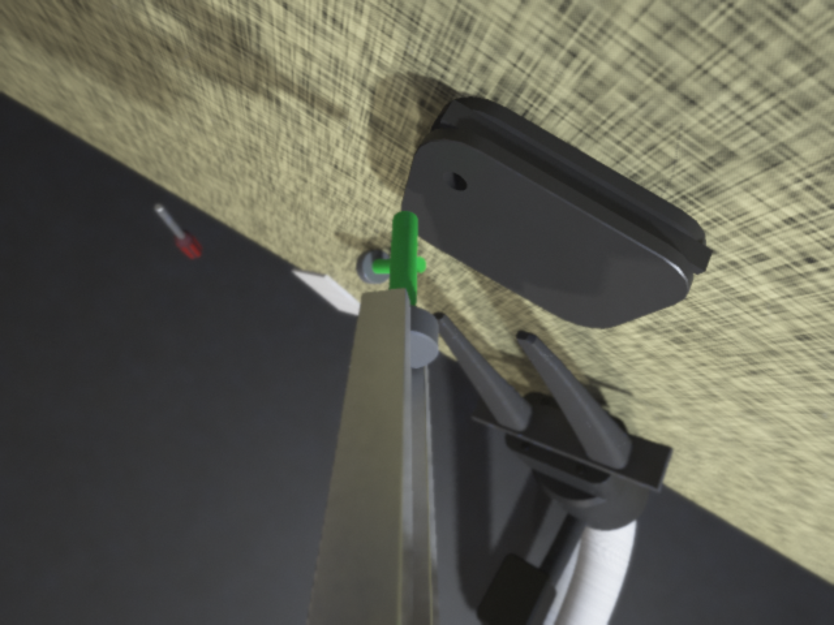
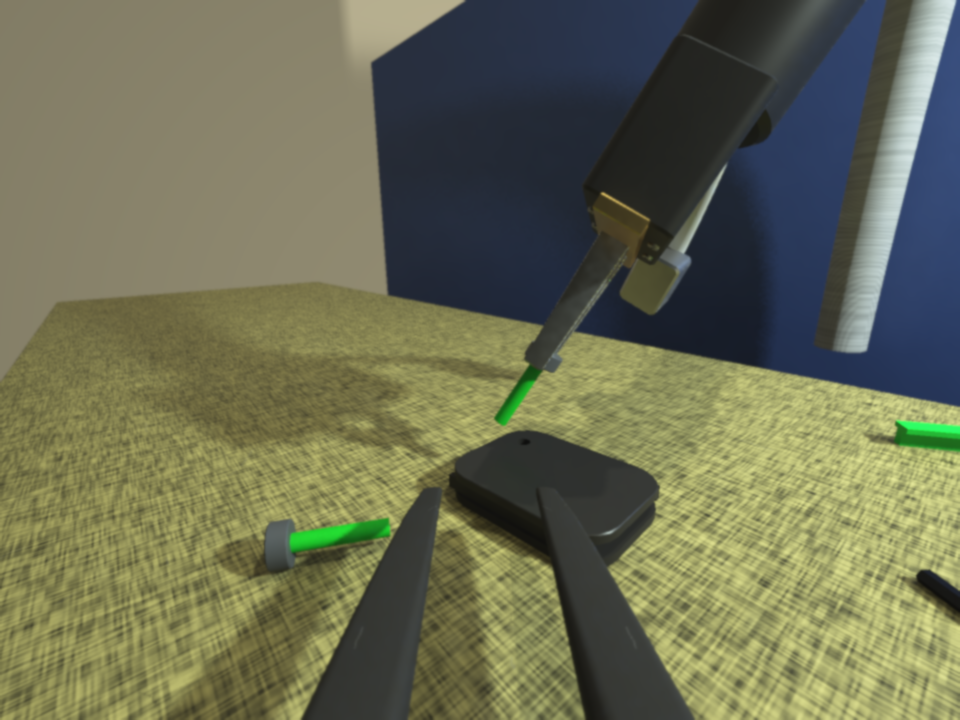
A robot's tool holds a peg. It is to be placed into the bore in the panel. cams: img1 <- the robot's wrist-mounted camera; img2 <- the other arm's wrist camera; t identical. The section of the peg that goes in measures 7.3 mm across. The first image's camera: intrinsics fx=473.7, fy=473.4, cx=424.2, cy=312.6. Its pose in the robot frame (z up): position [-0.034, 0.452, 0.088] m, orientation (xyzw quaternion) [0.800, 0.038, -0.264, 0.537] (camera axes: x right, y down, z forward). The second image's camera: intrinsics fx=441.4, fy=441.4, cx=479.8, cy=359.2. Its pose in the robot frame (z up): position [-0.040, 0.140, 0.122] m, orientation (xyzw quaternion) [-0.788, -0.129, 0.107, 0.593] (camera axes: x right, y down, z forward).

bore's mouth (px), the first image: [455, 181]
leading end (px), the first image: [405, 220]
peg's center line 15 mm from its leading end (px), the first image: [403, 258]
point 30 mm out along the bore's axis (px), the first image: [403, 269]
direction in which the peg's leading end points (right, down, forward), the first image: [0.00, -0.81, 0.58]
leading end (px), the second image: [499, 421]
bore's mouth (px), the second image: [523, 441]
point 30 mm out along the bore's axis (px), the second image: [524, 388]
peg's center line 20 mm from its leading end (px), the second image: [520, 390]
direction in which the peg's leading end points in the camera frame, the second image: [-0.52, 0.82, 0.24]
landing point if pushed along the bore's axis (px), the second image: [499, 444]
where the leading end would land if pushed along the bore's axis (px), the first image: [425, 186]
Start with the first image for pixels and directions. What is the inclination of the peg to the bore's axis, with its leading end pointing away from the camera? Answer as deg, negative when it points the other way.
25
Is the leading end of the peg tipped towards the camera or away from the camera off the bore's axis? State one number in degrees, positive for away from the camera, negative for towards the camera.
25
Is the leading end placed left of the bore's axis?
yes
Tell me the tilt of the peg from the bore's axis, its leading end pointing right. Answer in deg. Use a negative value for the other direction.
-20
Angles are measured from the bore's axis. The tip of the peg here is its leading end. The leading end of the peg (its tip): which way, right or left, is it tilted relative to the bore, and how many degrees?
Left, 20°
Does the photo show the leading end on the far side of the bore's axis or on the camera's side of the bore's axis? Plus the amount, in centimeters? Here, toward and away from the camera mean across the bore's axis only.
1.10 cm to the far side
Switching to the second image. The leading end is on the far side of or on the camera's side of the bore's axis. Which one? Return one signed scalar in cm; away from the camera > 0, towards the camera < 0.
-0.31
